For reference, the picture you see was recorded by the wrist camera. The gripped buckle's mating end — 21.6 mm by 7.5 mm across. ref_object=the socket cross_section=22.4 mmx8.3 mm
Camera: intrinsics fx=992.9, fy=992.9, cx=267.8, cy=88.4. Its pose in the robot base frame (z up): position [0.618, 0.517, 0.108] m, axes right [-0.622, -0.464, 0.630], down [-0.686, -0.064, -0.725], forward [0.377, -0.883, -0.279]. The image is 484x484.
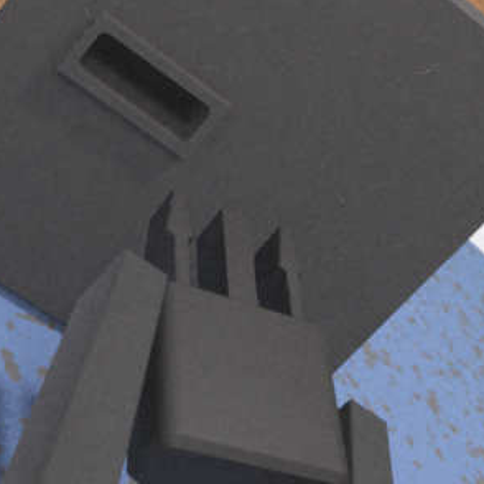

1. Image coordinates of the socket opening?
(144, 88)

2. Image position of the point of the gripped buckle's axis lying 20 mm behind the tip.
(230, 343)

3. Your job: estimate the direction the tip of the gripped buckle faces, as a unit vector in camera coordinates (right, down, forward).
[-0.09, -0.65, 0.75]

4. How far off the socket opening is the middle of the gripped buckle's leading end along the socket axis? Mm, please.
27.0 mm

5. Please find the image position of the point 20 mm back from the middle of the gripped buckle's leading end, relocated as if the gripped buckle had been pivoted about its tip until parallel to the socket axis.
(216, 305)

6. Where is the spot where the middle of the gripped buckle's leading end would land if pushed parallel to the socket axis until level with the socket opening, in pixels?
(226, 145)

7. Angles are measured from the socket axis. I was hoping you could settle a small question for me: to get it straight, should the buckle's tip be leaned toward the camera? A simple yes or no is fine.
No

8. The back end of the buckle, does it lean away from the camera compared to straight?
Yes

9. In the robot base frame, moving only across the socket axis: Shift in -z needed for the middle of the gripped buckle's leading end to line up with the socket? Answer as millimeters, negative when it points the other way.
0.4

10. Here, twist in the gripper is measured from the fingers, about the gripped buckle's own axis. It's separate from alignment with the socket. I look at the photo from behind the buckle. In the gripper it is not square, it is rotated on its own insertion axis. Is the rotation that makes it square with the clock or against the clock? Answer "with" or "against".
with

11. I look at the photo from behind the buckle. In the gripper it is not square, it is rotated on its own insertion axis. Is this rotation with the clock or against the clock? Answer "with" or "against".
against

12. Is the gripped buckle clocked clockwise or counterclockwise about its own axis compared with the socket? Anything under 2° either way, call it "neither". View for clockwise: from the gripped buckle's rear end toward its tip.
counterclockwise

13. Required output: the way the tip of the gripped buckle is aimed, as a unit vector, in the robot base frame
[0.79, -0.58, 0.20]

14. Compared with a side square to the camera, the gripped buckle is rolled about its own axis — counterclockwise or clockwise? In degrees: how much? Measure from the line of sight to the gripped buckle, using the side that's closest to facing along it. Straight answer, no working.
33° clockwise

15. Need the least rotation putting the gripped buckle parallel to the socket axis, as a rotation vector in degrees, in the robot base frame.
[9, 7, -16]

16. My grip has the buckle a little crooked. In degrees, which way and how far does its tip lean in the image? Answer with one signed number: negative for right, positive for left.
8°

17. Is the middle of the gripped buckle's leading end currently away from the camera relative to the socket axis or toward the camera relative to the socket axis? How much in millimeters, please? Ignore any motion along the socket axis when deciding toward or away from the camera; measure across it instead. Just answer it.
7.7 mm away

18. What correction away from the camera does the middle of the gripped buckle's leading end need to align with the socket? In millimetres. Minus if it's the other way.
-7.7

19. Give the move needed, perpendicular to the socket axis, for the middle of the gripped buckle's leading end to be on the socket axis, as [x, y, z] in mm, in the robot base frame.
[13.3, 10.3, -0.4]
